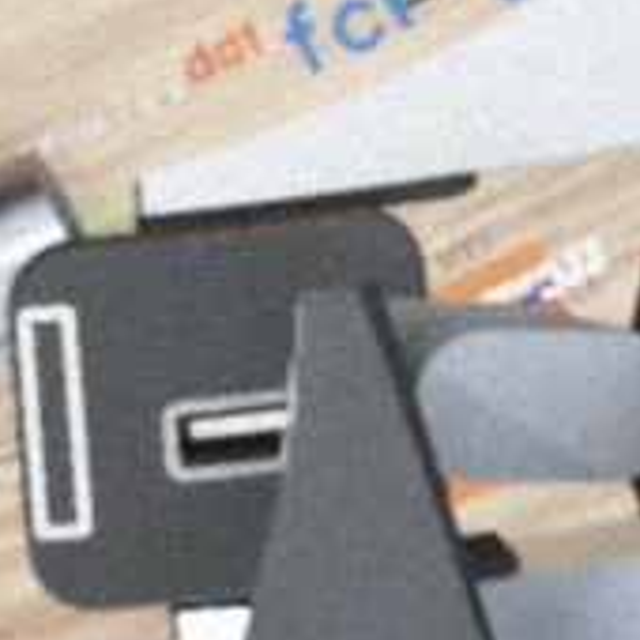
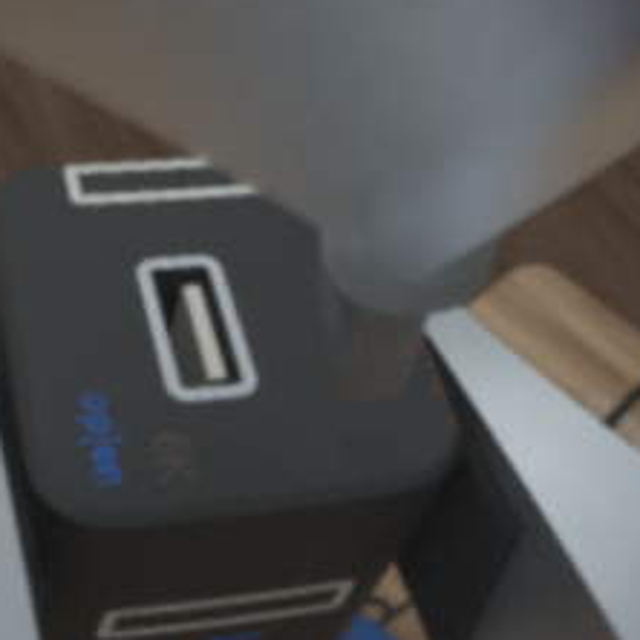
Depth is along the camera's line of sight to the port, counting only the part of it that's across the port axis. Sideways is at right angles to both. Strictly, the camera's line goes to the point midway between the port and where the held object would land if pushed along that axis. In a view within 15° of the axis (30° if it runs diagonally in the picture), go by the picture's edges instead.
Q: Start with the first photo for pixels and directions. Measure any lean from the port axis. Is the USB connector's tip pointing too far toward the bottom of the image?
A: No
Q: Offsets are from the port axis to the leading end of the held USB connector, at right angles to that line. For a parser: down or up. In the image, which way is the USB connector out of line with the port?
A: up
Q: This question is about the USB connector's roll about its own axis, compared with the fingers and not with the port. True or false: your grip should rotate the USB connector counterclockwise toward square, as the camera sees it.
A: True
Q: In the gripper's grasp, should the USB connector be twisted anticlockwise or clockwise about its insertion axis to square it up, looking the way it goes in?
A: Anticlockwise
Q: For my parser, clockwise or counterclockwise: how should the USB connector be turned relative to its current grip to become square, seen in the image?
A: counterclockwise
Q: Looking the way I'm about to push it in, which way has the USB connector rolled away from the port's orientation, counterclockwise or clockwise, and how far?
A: Clockwise, 11°.
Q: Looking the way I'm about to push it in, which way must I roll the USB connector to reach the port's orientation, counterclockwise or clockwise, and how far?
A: Counterclockwise, 11°.
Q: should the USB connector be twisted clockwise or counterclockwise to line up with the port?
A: counterclockwise
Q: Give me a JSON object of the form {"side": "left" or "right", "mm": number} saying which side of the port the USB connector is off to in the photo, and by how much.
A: {"side": "right", "mm": 11.2}
